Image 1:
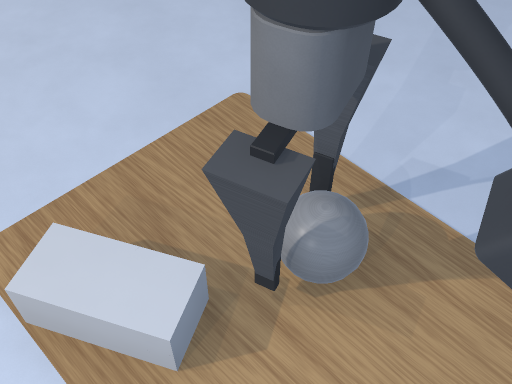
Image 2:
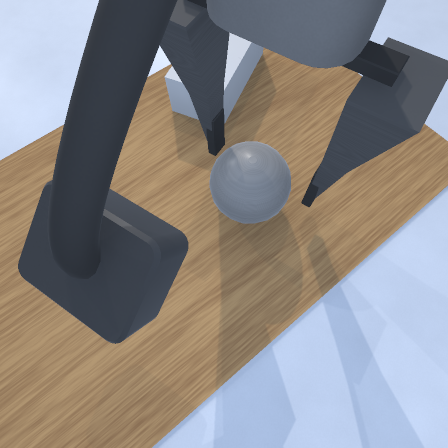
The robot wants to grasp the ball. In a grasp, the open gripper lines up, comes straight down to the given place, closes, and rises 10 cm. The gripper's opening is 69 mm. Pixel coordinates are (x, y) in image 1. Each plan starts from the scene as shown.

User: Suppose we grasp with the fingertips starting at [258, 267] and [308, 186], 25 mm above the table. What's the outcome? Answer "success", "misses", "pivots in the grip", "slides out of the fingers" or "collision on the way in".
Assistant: slides out of the fingers

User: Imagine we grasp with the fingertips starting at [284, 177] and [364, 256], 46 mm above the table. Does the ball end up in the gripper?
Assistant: No.

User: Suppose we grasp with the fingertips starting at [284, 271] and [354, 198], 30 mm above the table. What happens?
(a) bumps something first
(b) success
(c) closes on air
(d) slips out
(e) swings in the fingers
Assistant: b
